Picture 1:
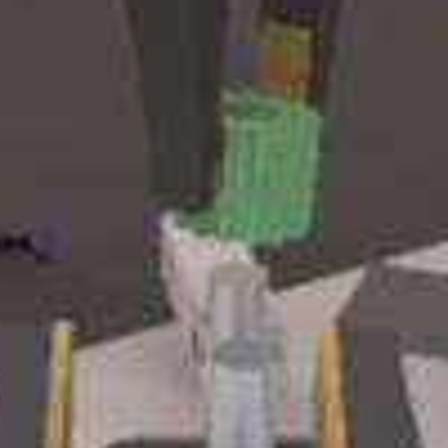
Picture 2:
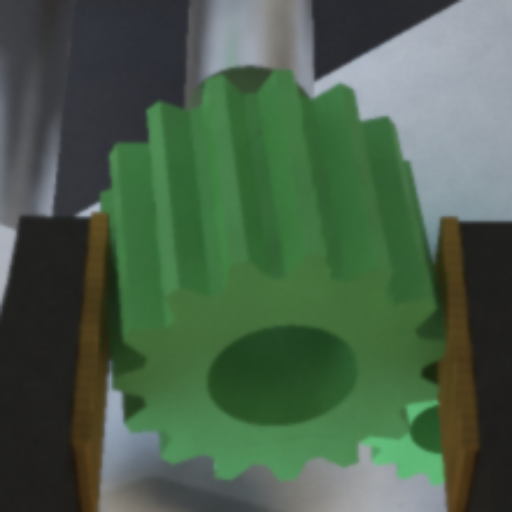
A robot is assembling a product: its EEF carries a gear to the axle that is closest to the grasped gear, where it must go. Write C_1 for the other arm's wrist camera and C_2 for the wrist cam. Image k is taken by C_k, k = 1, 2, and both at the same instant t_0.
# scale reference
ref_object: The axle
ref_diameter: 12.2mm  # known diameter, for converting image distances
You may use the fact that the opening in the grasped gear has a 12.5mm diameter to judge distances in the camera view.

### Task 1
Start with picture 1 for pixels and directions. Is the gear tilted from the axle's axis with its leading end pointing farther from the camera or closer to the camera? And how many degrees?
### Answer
5° closer

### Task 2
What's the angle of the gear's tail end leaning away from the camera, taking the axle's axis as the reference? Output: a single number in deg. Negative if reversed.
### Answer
5

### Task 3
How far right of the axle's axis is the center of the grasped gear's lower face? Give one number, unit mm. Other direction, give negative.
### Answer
0.0

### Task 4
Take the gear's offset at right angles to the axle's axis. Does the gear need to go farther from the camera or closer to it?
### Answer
Closer to the camera, by 0.8 mm.
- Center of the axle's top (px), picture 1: (237, 273)
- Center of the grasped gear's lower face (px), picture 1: (238, 221)
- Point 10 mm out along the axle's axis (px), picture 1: (238, 227)
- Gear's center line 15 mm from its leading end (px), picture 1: (245, 145)
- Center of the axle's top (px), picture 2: (249, 118)
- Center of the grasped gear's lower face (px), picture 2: (256, 195)
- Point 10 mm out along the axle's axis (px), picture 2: (248, 192)
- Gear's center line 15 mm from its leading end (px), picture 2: (274, 318)
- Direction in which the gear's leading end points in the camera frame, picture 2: [-0.10, -0.80, 0.59]
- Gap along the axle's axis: 10.8 mm
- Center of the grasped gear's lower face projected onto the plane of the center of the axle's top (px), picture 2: (256, 114)
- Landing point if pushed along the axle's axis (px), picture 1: (237, 272)

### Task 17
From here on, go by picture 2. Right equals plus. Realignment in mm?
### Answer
-0.7 mm

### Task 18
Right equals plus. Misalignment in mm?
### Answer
0.7 mm

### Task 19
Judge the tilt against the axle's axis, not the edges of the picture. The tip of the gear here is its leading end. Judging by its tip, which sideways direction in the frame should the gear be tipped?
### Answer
Right

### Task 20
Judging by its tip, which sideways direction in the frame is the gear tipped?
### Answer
Left
